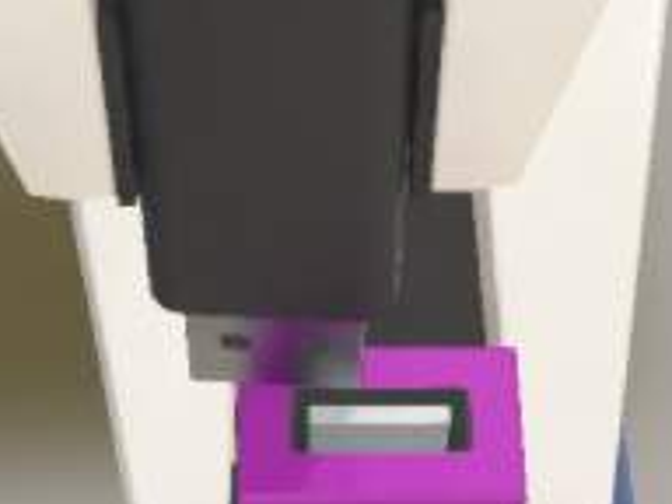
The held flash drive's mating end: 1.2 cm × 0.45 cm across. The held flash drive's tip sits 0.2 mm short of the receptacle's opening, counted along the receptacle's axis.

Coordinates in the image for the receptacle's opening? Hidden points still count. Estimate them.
(380, 420)
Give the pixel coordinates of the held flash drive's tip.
(277, 358)
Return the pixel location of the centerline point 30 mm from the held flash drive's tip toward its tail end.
(271, 96)
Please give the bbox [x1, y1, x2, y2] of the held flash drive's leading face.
[189, 327, 364, 390]
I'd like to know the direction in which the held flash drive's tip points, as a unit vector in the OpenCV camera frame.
[0.01, 0.56, 0.83]
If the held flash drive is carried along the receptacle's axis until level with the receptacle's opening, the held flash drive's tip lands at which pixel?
(277, 359)
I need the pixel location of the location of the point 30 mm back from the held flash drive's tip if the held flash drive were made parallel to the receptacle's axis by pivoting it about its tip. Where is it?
(271, 96)
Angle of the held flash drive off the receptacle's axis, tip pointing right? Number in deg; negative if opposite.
0
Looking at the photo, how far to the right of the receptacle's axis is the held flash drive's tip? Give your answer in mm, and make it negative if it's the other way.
-7.2
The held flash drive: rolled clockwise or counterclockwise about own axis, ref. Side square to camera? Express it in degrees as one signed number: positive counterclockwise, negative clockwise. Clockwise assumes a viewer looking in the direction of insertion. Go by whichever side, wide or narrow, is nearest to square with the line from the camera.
-5
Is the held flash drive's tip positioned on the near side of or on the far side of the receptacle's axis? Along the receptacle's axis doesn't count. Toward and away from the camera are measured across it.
Far side
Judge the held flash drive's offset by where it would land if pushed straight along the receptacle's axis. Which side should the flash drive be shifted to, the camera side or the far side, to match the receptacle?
The camera side, 4.7 mm.
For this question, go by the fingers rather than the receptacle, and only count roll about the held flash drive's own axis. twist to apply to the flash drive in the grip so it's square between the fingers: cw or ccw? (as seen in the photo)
ccw
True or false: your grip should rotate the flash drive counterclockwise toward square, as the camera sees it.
True
